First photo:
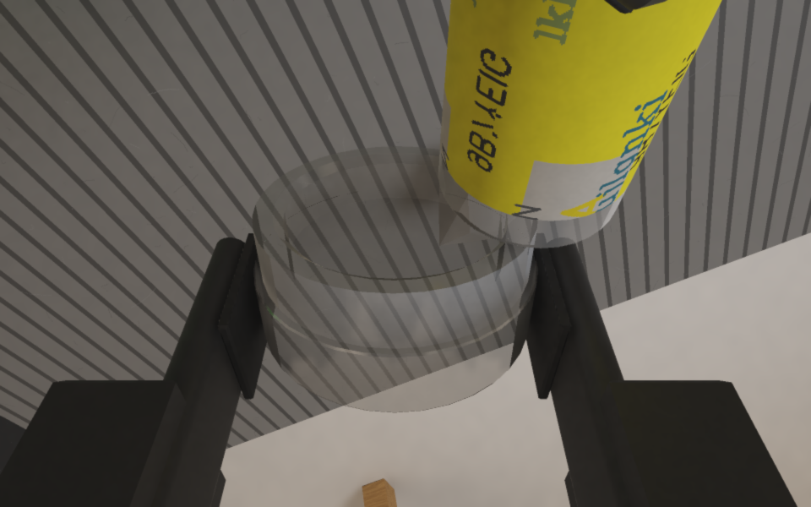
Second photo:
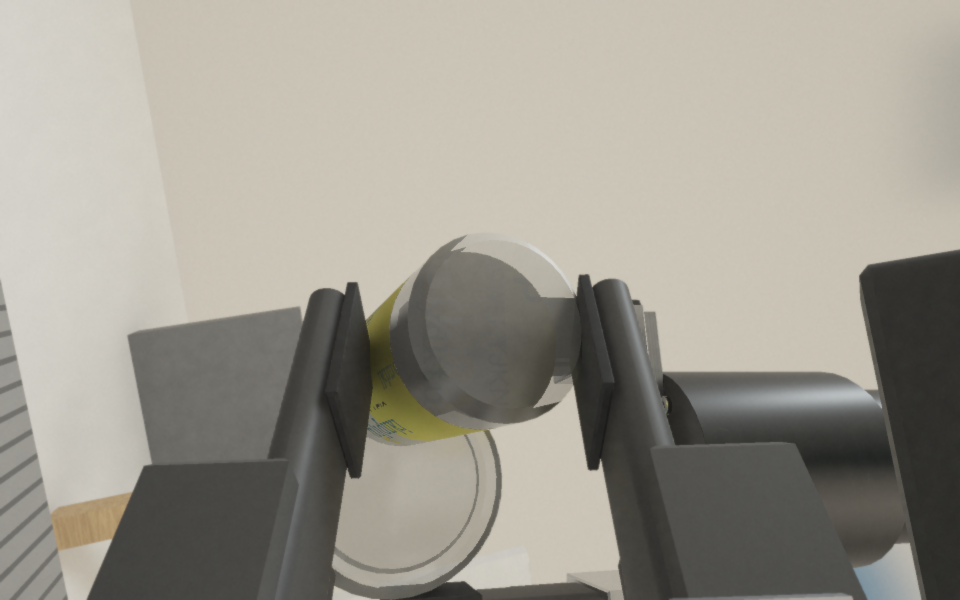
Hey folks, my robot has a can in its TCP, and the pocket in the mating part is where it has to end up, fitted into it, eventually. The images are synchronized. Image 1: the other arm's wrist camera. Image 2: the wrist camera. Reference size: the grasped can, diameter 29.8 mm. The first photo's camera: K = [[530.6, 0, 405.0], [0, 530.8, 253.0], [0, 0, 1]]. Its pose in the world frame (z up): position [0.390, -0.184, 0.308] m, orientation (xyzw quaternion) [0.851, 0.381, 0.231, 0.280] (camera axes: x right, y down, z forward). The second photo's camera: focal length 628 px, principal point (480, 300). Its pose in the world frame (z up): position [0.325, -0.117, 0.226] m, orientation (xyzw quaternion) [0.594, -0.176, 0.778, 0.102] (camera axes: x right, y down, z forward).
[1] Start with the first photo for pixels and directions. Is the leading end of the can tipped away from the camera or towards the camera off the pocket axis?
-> away

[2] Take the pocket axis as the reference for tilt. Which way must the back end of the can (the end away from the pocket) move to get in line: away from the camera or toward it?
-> Away from the camera

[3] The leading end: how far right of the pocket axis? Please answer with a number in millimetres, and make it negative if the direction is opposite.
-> 22.0

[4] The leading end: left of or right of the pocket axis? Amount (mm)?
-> 22.0 mm right
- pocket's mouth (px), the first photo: (395, 204)
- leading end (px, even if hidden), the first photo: (525, 184)
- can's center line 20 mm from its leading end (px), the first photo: (552, 84)
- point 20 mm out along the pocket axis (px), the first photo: (394, 91)
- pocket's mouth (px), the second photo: (392, 480)
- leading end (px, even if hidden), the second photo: (398, 380)
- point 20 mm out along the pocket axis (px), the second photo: (386, 480)
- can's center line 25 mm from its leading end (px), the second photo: (435, 360)
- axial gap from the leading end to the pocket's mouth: 4.8 mm
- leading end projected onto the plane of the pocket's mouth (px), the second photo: (399, 383)
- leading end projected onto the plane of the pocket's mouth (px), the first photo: (521, 208)
